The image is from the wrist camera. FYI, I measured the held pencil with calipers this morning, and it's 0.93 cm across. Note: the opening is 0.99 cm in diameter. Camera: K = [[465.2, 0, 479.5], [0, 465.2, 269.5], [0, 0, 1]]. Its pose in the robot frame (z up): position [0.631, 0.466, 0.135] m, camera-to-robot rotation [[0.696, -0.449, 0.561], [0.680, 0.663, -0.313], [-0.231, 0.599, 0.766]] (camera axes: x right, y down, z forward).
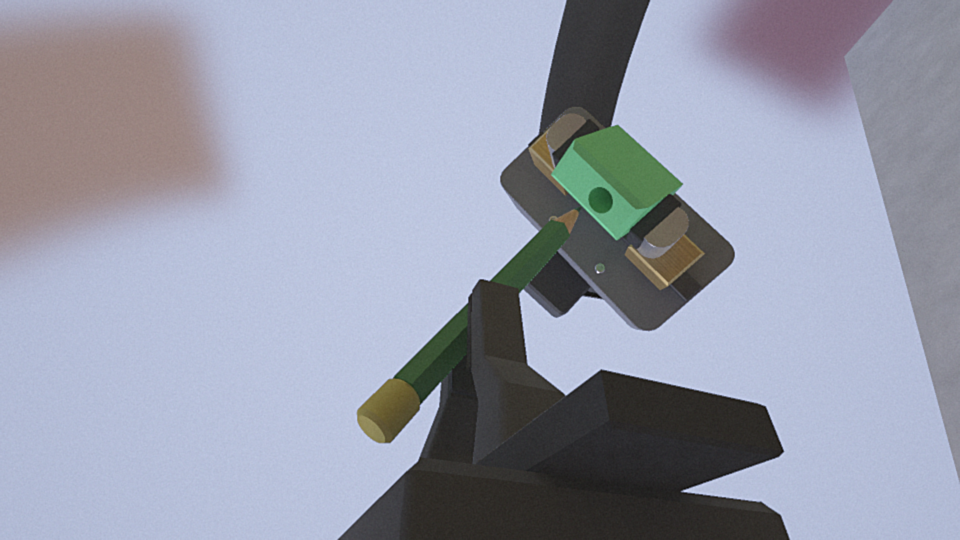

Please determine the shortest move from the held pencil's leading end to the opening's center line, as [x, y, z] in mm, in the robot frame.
[0.1, 1.6, -0.7]
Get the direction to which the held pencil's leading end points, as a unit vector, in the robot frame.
[0.98, -0.18, 0.10]
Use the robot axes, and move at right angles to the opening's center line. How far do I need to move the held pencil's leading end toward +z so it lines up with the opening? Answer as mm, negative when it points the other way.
-0.7
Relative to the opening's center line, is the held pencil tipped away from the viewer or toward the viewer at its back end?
Toward
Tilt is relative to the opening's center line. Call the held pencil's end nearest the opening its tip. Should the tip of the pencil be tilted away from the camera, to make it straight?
No
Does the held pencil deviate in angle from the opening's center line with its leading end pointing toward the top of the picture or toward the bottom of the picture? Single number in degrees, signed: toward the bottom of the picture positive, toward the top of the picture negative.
-10.2
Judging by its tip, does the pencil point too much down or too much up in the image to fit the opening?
up
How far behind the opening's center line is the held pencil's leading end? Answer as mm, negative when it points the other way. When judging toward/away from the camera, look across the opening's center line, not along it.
1.3
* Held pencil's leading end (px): (580, 207)
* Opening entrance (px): (600, 200)
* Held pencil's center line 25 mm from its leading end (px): (549, 240)
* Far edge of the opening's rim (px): (590, 205)
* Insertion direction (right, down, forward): [0.66, -0.37, 0.66]
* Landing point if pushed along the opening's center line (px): (596, 199)
